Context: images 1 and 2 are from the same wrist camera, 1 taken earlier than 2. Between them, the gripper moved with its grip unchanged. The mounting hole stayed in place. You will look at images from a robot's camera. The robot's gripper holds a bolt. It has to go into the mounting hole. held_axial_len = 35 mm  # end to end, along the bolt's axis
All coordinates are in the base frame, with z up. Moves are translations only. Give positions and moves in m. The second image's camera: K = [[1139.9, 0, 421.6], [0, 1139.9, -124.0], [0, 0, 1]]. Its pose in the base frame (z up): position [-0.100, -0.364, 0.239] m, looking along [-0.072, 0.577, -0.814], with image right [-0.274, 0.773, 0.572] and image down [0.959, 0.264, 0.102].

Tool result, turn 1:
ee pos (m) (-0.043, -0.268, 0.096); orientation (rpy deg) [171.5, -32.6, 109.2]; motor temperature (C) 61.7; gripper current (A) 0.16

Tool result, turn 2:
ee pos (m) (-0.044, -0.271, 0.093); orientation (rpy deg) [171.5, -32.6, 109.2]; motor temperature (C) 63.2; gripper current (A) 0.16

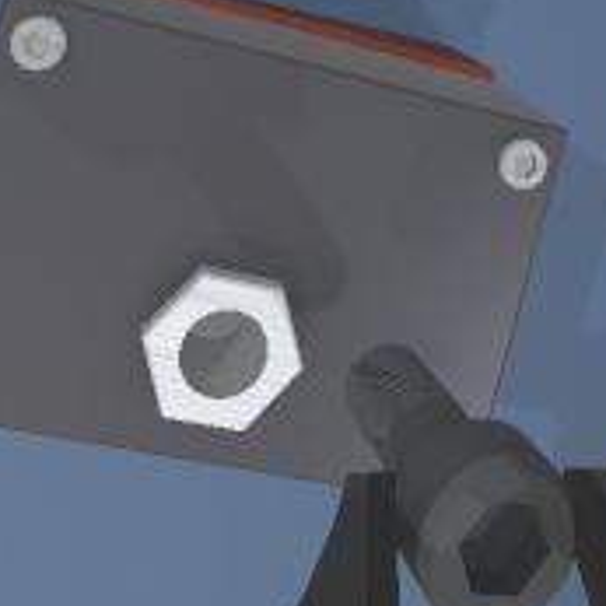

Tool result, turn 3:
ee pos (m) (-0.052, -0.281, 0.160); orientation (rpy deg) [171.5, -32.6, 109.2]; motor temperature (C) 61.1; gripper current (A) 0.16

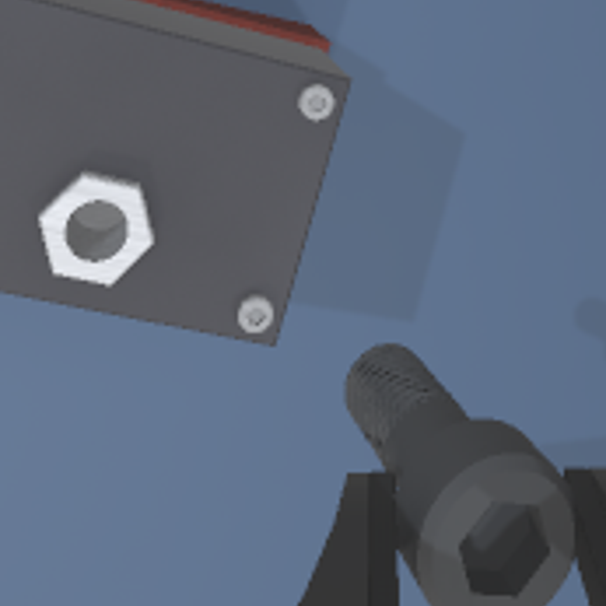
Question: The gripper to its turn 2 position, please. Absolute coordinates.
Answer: (-0.044, -0.271, 0.093)

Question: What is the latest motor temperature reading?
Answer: 61.1 C
